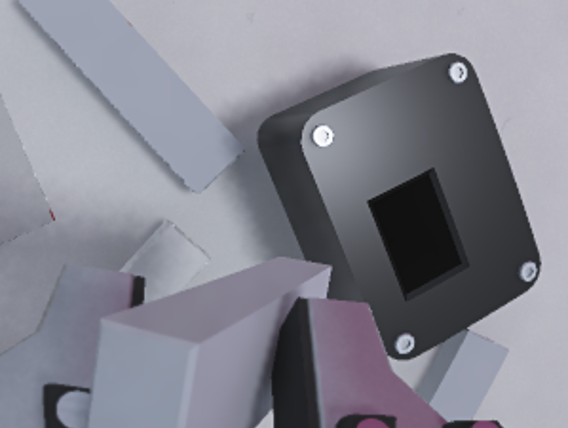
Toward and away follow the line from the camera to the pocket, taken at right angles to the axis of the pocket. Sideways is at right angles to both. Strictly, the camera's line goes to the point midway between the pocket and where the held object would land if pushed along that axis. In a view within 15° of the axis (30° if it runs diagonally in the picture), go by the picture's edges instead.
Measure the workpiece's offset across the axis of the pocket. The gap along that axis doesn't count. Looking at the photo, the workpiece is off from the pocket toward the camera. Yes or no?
Yes

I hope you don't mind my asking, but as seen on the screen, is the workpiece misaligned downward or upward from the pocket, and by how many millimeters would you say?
Downward, 25.4 mm

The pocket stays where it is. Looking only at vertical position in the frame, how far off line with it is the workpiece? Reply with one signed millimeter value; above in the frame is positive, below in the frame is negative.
-25.4 mm

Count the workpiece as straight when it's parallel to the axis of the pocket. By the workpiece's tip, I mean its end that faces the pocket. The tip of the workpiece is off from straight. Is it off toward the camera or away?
away

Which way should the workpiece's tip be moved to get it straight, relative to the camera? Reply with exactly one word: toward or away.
toward

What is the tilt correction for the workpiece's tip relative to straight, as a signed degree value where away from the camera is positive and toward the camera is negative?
-27°

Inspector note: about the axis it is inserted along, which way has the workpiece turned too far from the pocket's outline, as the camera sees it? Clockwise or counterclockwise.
clockwise

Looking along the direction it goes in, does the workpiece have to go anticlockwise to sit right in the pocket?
Yes
